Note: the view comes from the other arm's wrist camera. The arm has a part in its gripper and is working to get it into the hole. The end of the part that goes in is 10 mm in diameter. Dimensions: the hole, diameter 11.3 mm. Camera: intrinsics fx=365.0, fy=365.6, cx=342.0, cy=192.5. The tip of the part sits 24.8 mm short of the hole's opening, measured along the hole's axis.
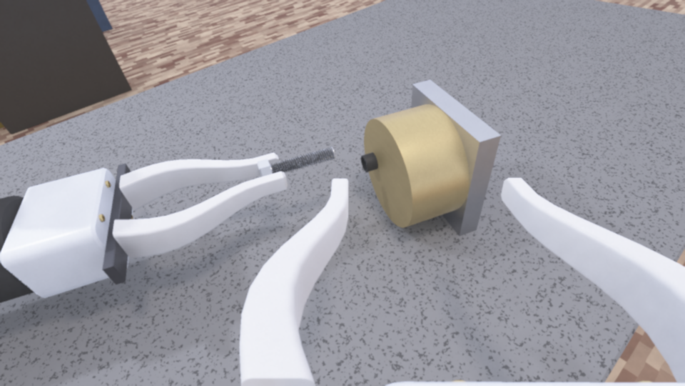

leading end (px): (333, 152)
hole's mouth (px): (363, 163)
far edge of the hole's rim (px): (362, 164)
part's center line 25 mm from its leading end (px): (301, 161)
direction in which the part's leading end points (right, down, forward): [0.94, -0.29, 0.20]
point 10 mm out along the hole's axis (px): (352, 167)
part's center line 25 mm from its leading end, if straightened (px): (301, 161)
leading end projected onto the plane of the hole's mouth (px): (363, 144)
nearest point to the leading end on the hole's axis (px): (335, 172)
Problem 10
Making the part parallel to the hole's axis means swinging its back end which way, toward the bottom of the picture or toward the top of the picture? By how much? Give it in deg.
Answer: 0 degrees
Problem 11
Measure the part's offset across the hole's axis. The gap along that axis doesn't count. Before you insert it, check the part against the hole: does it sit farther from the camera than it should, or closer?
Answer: Closer
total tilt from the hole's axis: 0 degrees
